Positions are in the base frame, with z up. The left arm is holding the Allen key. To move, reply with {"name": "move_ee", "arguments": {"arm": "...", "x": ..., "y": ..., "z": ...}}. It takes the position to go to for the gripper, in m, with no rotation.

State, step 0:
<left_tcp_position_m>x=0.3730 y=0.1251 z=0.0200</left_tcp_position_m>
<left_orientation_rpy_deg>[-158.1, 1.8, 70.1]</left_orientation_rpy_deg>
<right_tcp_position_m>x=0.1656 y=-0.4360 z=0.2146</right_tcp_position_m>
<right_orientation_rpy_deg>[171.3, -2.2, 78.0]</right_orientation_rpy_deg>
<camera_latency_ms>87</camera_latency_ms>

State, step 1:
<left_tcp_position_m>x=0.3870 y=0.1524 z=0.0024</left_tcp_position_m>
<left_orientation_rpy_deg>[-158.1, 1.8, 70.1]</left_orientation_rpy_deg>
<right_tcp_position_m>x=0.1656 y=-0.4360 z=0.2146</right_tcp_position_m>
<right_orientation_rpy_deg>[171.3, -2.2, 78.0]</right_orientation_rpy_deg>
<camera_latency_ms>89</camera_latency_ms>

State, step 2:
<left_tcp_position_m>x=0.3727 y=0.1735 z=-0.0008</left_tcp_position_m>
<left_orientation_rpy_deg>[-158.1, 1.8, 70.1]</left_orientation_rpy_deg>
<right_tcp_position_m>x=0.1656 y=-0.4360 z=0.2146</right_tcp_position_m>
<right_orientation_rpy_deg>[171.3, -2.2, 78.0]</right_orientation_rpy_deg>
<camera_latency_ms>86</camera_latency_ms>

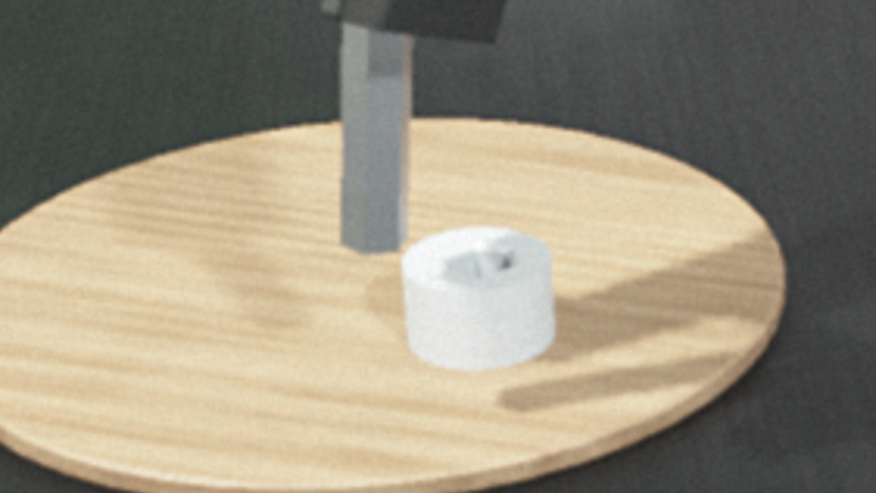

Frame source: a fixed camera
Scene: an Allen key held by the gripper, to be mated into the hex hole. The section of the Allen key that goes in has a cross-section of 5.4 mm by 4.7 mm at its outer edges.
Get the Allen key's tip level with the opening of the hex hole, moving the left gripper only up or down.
{"name": "move_ee", "arguments": {"arm": "left", "x": 0.3727, "y": 0.1735, "z": -0.0094}}

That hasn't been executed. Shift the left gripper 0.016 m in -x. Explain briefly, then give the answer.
Now at x=0.3727 y=0.1735 z=-0.0008
Move by x=-0.0160 y=0.0000 z=0.0000
x: 0.3727 - 0.0160 = 0.3567
y: 0.1735 + 0.0000 = 0.1735
z: -0.0008 + 0.0000 = -0.0008
Answer: {"name": "move_ee", "arguments": {"arm": "left", "x": 0.3567, "y": 0.1735, "z": -0.0008}}
